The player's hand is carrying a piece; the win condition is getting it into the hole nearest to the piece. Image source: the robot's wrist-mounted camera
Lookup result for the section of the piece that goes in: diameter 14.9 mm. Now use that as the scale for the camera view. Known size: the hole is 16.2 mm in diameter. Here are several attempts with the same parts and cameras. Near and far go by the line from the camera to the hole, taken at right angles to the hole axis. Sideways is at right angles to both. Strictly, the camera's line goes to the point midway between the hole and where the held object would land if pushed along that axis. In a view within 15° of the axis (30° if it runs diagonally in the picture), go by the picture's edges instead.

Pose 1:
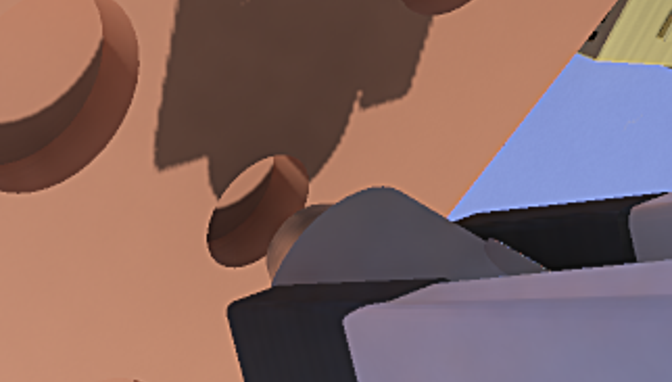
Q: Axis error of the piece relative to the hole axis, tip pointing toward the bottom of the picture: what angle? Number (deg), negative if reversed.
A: 0.0

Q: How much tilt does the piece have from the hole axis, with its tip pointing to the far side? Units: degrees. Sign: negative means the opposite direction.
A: 0.0

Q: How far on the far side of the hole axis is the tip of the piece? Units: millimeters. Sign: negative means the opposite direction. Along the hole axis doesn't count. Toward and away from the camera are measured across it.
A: 0.0

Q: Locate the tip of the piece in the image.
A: [300, 242]

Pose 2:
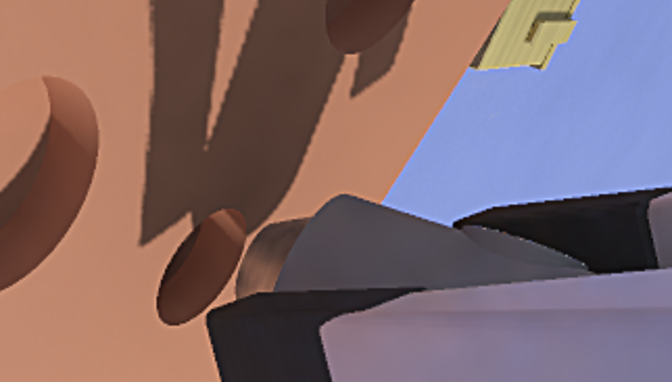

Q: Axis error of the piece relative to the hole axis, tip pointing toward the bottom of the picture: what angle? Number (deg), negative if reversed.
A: +8.7

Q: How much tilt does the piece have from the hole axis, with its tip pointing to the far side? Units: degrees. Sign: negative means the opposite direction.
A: -2.9

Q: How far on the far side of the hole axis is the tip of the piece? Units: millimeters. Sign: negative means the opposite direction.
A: +1.8

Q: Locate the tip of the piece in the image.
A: [258, 264]

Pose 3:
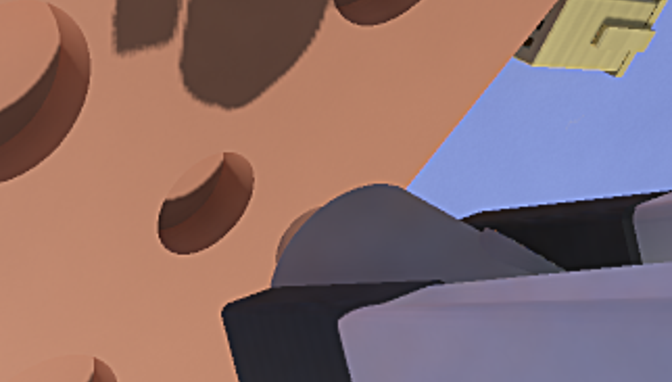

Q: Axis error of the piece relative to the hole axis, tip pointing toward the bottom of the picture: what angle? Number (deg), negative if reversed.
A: +1.5

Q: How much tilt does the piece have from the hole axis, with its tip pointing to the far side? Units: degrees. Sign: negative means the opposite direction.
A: +8.8

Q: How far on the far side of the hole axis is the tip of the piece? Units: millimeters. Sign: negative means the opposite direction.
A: -2.2

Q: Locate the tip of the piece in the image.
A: [312, 244]

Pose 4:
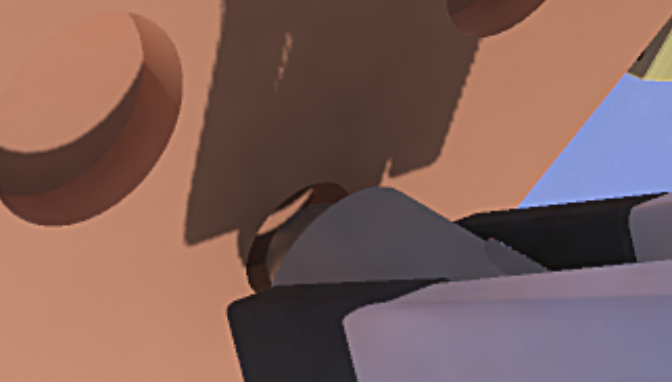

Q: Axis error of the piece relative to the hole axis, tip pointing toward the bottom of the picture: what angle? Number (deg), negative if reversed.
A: +0.1

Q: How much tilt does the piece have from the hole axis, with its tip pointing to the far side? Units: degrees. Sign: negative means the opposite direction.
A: -0.1

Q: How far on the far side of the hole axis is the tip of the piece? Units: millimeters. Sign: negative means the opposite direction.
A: 0.0

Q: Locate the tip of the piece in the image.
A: [300, 242]

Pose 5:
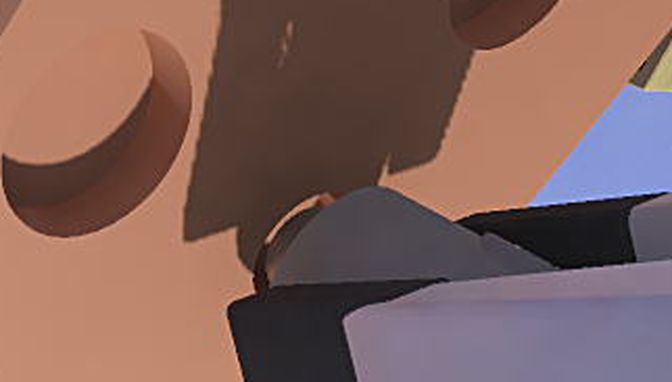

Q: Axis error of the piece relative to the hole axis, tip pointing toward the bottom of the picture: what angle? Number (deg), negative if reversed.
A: +2.0

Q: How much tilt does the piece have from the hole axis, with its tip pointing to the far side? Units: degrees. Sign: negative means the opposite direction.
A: +1.5

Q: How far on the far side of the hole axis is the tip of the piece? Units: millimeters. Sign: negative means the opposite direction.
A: -2.4

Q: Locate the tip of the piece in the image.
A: [298, 245]

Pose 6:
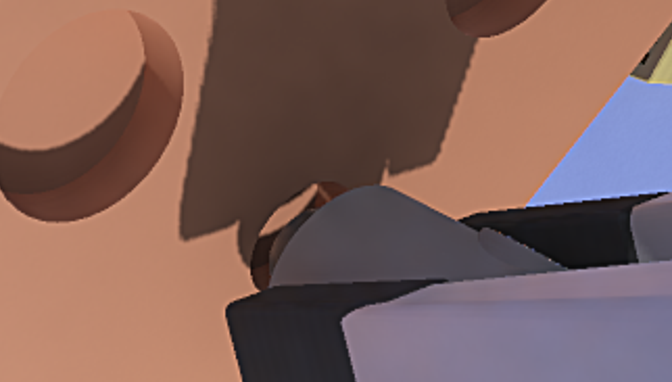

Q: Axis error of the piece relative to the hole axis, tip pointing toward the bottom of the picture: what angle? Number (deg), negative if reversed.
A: +1.8

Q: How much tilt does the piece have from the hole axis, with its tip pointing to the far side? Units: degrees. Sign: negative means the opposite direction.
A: +4.1

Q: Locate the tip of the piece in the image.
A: [303, 247]

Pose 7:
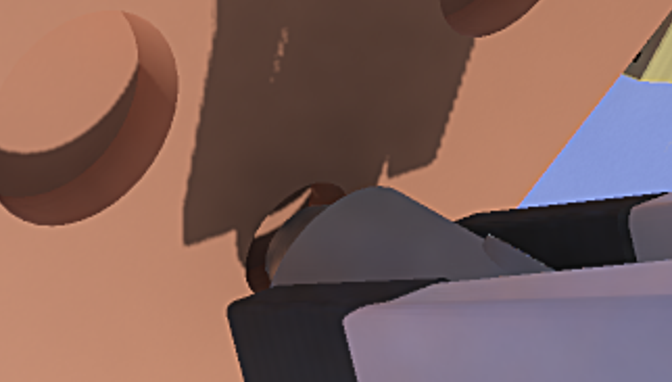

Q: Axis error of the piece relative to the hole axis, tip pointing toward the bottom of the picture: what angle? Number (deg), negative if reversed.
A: 0.0

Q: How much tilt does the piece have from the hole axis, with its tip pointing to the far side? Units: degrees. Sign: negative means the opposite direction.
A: 0.0

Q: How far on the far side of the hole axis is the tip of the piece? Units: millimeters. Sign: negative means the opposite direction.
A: -0.1

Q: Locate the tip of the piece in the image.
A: [299, 243]

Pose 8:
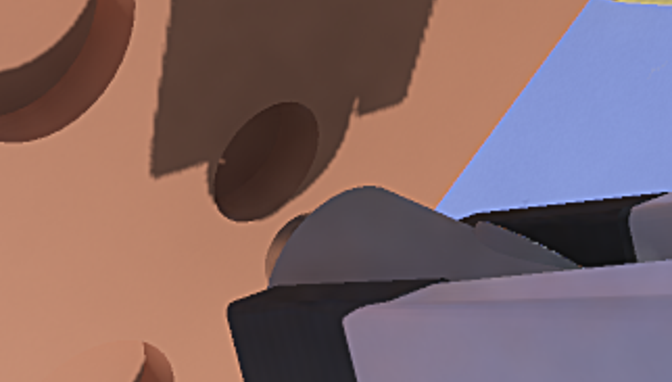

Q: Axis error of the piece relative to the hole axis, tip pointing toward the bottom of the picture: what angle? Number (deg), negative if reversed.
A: +4.9

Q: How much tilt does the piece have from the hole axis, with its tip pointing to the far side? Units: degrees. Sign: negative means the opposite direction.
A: +4.9

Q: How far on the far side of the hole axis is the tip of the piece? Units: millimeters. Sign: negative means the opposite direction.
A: +6.3

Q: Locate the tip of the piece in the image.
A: [298, 252]
